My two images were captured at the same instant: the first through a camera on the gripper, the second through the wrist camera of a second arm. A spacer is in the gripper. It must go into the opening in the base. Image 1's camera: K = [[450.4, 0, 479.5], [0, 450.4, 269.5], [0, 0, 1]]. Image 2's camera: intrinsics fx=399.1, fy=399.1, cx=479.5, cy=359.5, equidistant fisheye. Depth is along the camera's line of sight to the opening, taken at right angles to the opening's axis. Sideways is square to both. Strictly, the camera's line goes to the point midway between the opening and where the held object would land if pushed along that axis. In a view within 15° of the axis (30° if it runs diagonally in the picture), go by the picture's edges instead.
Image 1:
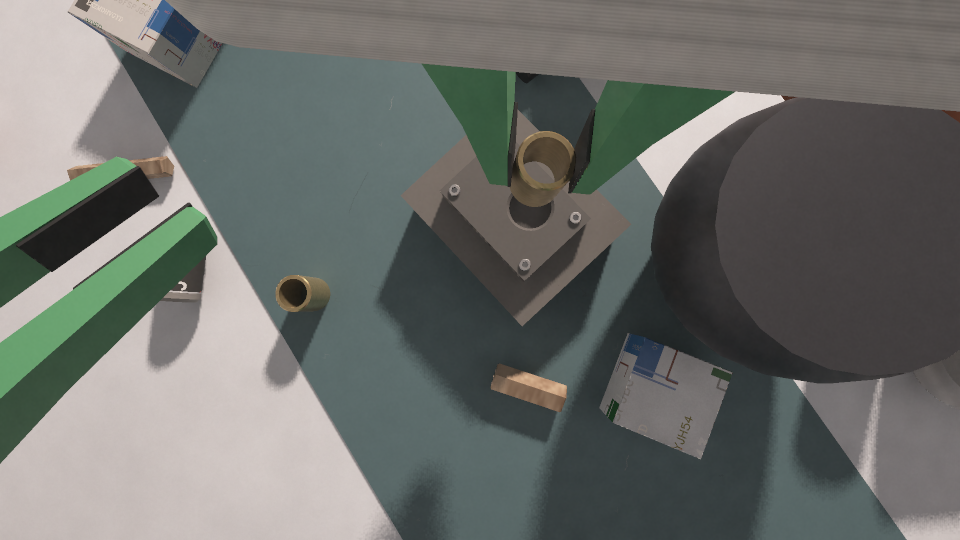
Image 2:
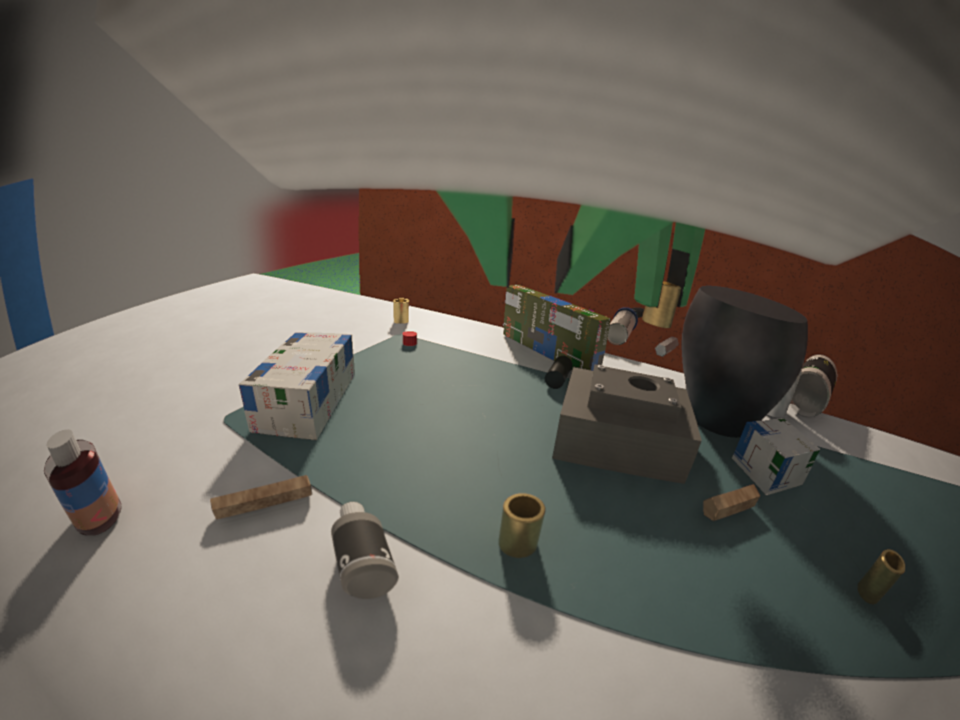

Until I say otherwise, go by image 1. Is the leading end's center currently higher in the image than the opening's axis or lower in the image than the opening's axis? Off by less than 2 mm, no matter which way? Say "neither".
neither
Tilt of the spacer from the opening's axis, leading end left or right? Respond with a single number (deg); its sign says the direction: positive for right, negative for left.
-5.0
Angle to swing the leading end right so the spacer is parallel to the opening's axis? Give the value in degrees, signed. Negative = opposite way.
+5.0
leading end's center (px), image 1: (534, 181)
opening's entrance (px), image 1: (530, 207)
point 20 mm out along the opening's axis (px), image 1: (532, 197)
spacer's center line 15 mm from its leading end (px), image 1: (540, 170)
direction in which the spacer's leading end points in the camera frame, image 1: [-0.03, 0.06, 1.00]
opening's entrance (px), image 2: (644, 383)
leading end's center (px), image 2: (656, 322)
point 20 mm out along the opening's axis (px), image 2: (650, 357)
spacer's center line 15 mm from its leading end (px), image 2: (662, 301)
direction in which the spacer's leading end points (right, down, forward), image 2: [-0.14, 0.92, 0.37]
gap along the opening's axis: 44.8 mm
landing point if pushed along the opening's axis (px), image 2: (642, 383)
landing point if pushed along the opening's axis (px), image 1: (528, 206)
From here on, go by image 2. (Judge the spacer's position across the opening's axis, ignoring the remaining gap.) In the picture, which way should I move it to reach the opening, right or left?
right
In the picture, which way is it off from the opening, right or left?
left
